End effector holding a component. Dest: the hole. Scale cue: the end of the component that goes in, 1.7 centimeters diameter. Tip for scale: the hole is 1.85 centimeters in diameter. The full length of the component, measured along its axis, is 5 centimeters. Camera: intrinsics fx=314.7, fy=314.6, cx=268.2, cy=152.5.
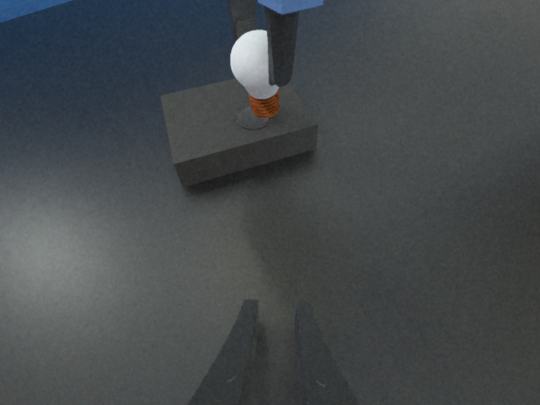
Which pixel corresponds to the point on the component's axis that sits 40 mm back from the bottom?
(258, 53)
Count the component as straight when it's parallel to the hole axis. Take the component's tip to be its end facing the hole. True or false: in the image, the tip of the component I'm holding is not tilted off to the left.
True
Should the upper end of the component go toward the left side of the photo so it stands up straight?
No
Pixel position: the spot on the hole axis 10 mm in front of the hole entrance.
(252, 102)
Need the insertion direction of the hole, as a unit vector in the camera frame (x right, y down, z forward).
[0.04, 0.69, 0.73]
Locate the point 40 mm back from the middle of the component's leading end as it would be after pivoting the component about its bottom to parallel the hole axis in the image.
(261, 44)
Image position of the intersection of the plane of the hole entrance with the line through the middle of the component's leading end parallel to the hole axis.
(265, 111)
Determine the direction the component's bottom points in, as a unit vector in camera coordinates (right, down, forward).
[0.08, 0.54, 0.84]
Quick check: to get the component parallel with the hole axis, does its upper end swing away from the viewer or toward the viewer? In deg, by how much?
away, 11 degrees
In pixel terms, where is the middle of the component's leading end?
(265, 108)
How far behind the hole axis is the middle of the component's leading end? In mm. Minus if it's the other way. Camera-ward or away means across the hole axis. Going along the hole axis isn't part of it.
+3.5
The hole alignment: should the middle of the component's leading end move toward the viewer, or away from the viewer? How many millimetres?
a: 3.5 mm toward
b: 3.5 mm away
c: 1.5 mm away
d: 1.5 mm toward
a
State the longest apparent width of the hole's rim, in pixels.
31 px
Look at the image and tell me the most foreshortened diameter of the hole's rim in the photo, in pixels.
20 px
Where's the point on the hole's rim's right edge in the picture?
(269, 114)
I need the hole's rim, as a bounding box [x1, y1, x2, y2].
[238, 106, 269, 126]
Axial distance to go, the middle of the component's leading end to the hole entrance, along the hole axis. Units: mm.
2.4 mm
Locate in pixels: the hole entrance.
(253, 115)
